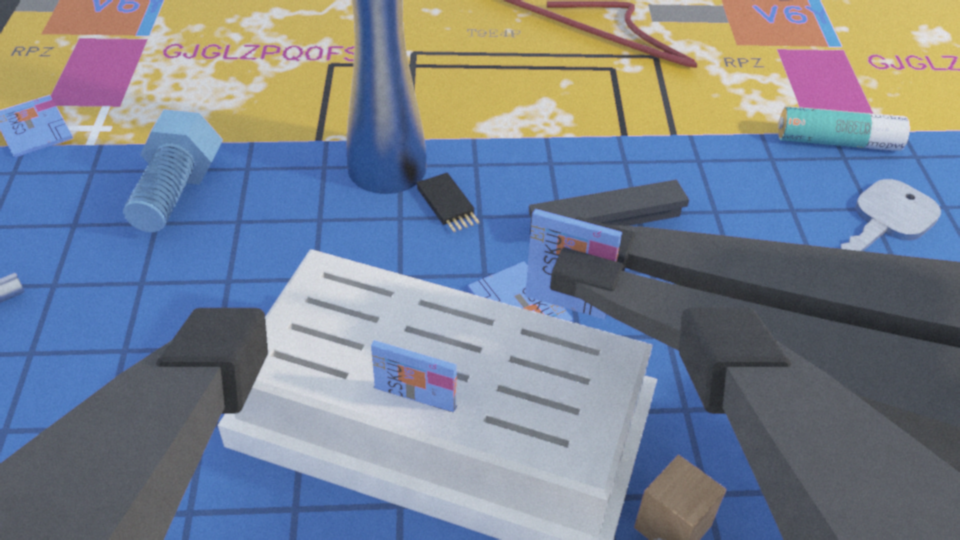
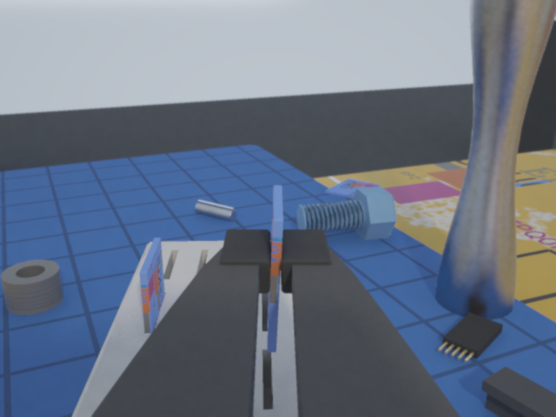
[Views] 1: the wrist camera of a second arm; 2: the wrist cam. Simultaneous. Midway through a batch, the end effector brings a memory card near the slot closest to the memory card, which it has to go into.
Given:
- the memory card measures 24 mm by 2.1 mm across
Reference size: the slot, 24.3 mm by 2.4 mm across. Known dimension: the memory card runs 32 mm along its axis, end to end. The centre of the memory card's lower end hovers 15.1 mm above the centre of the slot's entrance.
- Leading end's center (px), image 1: (565, 305)
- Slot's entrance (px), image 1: (560, 341)
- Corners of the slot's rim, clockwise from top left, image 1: (522, 327), (600, 349), (598, 355), (520, 333)
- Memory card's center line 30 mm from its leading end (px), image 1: (576, 228)
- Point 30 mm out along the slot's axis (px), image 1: (569, 273)
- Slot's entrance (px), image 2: (267, 376)
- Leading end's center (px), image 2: (271, 324)
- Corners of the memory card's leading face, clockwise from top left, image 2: (268, 300), (276, 300), (276, 353), (266, 352)
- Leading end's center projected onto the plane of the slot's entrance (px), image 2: (272, 376)
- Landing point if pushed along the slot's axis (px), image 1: (560, 338)

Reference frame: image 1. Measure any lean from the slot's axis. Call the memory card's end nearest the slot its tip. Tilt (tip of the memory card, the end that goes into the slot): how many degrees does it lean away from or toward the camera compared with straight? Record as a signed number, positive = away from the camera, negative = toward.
-3°

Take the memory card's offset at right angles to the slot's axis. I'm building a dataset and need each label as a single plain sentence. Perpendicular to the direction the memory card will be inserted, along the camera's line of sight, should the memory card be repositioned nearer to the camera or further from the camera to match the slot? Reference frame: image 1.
It should be repositioned nearer to the camera.

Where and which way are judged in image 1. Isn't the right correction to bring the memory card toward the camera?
Yes
